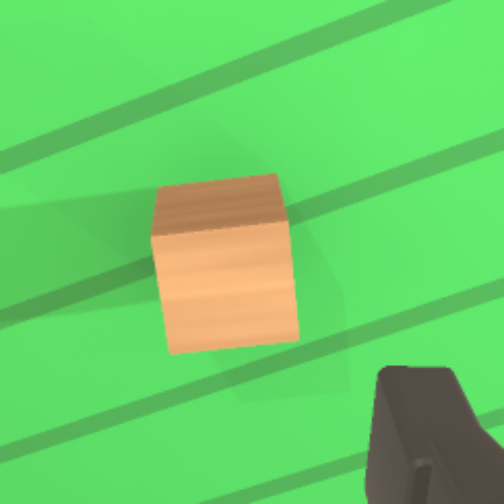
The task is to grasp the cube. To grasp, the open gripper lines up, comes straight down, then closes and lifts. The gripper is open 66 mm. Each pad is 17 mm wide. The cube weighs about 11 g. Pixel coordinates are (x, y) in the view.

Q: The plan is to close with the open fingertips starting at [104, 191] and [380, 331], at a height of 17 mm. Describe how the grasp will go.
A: It's held firmly, and lifts cleanly.
